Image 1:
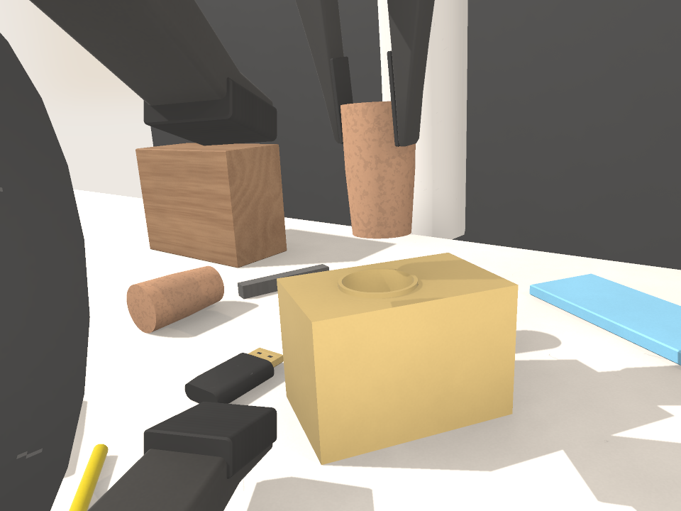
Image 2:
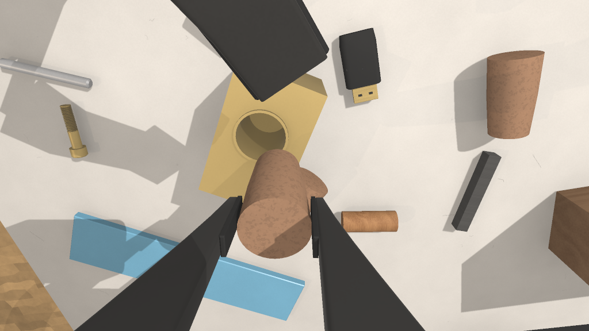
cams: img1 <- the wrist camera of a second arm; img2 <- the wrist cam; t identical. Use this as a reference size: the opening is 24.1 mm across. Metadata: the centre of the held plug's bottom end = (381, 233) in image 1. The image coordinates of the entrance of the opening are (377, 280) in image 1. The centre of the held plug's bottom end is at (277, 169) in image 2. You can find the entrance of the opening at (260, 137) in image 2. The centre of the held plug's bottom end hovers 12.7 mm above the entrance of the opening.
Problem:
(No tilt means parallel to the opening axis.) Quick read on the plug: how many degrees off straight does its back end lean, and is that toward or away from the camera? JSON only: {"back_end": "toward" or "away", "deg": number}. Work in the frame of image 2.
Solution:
{"back_end": "away", "deg": 2}

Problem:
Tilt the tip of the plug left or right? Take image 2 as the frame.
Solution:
Right

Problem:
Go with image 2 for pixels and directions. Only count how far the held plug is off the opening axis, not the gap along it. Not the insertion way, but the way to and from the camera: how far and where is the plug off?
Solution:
8.6 mm too far from the camera
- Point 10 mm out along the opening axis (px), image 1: (376, 251)
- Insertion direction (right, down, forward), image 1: [0.05, 0.96, 0.28]
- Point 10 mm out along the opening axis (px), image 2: (258, 144)
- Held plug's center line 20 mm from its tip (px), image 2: (276, 192)
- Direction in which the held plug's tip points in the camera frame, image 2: [-0.03, -0.45, 0.89]
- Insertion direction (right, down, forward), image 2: [0.02, -0.41, 0.91]
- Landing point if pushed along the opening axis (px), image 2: (279, 158)
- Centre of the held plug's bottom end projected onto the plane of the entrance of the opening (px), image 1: (382, 267)
